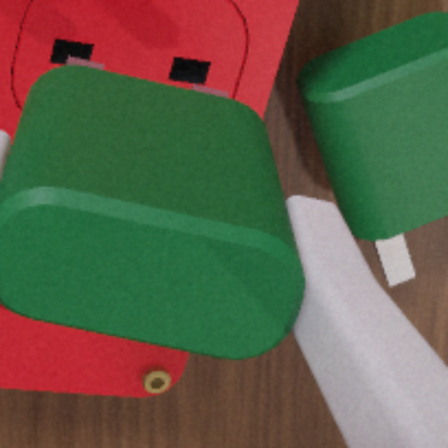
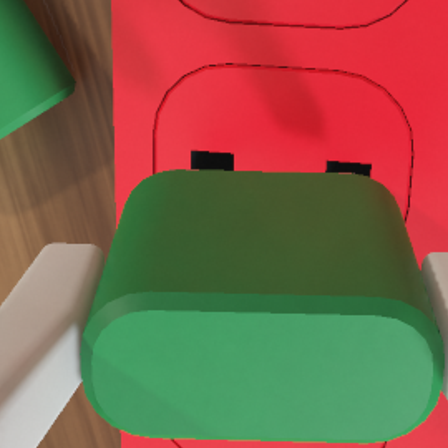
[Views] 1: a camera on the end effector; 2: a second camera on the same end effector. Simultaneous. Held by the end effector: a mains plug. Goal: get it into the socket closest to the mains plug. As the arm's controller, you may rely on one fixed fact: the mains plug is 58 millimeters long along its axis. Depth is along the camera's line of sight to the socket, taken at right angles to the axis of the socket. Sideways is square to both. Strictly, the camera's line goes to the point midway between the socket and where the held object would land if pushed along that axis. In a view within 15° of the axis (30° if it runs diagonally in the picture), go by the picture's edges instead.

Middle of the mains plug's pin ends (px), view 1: [145, 83]
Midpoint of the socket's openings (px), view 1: [131, 62]
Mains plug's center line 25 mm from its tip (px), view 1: [144, 150]
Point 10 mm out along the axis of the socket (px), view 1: [139, 89]
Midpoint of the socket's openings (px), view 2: [279, 171]
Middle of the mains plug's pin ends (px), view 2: [261, 182]
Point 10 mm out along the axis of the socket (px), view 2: [268, 190]
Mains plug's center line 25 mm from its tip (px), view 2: [261, 248]
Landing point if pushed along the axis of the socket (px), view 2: [269, 169]
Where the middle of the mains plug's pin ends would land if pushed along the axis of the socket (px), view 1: [139, 64]

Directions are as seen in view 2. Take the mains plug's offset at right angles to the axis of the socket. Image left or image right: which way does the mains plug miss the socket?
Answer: Image left

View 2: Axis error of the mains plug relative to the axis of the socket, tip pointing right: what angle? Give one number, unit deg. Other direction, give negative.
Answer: -11

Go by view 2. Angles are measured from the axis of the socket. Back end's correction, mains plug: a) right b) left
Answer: b
